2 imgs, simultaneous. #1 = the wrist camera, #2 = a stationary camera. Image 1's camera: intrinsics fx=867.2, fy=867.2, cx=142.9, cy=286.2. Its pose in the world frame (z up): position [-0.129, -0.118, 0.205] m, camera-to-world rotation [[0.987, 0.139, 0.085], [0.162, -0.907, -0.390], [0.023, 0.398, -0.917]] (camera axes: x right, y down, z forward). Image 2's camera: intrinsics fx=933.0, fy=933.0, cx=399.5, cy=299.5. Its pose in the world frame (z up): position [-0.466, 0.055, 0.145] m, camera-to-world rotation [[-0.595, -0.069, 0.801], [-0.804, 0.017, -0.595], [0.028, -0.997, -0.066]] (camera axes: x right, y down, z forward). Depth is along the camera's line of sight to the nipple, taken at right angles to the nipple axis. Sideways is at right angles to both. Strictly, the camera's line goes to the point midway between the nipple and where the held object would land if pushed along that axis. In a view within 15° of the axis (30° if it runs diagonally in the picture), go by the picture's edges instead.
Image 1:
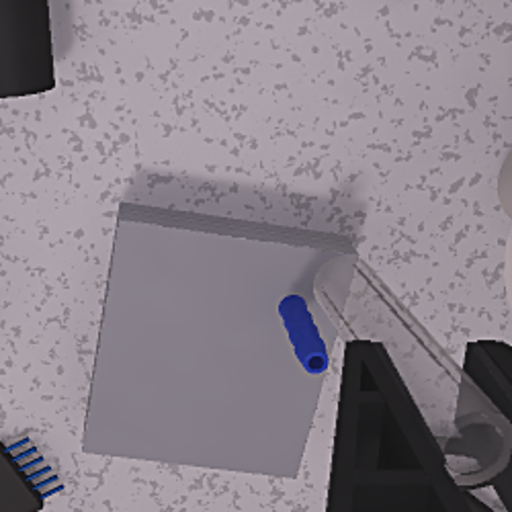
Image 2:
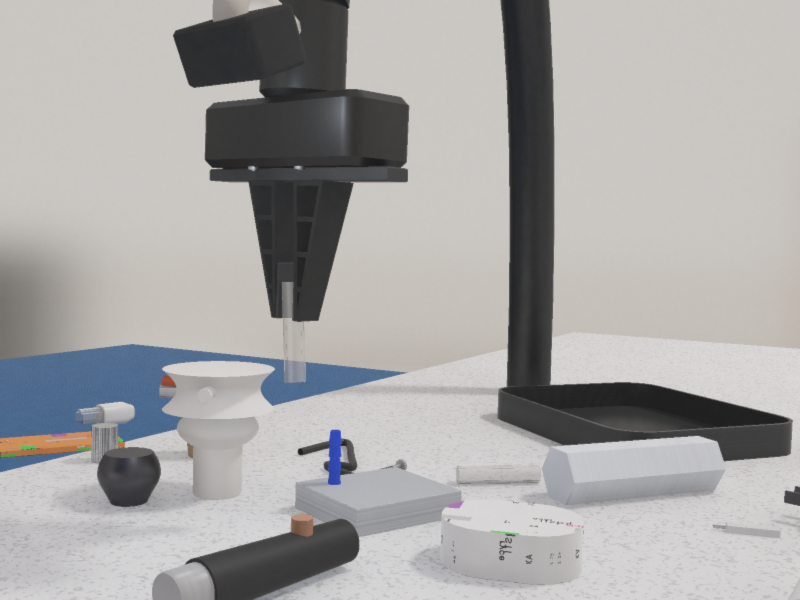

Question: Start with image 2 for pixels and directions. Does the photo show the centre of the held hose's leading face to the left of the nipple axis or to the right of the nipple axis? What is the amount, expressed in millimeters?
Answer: left, 20 mm

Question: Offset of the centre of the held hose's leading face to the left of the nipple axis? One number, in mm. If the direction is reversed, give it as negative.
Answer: 20

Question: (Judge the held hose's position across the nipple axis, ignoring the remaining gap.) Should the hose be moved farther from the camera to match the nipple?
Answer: Yes

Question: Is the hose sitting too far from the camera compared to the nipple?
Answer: No

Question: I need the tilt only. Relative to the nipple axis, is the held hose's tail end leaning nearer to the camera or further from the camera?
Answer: further

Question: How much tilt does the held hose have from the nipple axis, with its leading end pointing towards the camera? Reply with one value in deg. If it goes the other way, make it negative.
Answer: 4

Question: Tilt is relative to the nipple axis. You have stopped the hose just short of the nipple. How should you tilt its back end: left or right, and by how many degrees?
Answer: Right, 3°
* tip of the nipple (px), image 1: (316, 363)
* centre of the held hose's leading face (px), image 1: (342, 282)
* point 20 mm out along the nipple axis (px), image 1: (338, 414)
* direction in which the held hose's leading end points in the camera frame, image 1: [-0.10, -0.40, 0.91]
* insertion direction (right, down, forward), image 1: [-0.02, -0.40, 0.92]
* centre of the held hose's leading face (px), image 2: (295, 381)
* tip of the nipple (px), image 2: (335, 430)
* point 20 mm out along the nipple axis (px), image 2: (336, 391)
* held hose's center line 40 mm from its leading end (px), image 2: (292, 297)
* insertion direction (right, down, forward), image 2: [-0.03, 1.00, 0.07]
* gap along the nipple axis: 28 mm
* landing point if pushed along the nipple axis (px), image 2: (293, 439)
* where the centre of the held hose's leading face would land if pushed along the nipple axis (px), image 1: (308, 225)
